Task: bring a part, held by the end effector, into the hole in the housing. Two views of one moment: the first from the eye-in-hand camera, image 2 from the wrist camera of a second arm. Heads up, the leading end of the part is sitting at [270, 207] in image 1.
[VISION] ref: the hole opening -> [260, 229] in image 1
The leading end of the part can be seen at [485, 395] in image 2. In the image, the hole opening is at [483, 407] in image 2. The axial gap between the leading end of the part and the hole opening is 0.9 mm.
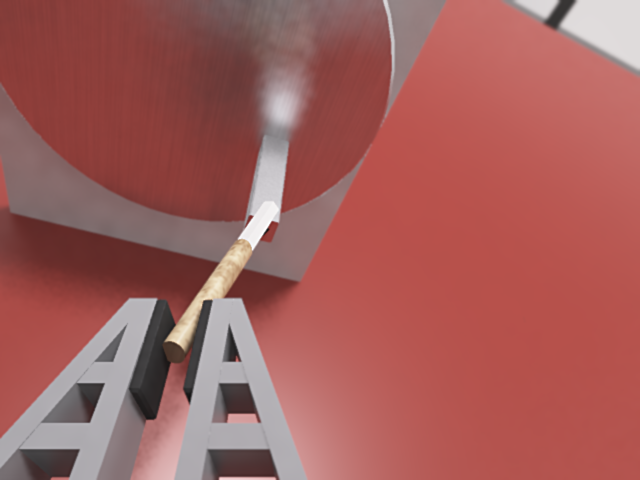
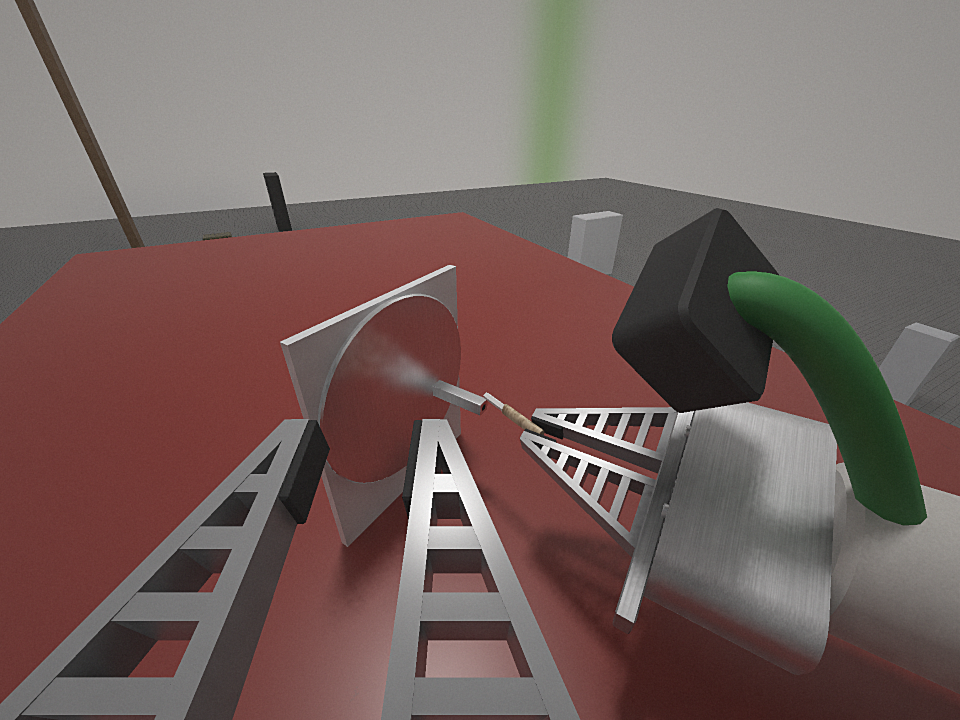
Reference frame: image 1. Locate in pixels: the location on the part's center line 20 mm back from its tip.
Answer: [228, 270]

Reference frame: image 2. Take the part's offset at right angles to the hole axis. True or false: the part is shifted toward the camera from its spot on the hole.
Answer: True

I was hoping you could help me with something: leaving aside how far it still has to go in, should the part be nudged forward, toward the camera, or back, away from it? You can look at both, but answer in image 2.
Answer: back

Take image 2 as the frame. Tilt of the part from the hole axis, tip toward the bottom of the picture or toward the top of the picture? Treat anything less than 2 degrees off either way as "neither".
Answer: Up

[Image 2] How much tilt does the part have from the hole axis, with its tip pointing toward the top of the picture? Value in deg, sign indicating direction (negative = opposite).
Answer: 12

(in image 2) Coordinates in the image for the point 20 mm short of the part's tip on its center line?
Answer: [513, 415]

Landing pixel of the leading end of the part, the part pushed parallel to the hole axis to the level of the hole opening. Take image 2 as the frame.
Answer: [484, 394]

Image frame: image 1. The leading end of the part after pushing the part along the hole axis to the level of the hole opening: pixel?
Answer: [271, 204]

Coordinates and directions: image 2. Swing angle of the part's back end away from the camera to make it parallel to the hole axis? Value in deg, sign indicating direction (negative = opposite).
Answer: 13

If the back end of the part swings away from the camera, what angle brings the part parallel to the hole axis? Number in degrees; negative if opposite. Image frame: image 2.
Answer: 13

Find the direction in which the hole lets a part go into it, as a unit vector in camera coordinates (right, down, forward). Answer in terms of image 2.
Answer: [-0.84, -0.29, 0.46]

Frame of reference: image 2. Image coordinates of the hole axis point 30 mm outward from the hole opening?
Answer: [535, 428]

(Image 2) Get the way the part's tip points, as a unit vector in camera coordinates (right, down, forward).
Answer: [-0.64, -0.42, 0.65]

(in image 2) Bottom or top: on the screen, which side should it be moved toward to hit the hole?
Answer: bottom

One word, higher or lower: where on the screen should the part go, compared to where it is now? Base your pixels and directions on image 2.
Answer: lower

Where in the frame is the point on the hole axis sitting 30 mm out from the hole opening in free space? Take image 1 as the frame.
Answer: [240, 348]

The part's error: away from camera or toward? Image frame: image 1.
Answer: Toward the camera.

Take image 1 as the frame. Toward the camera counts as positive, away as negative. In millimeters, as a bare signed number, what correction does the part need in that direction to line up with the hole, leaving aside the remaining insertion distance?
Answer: -8.0
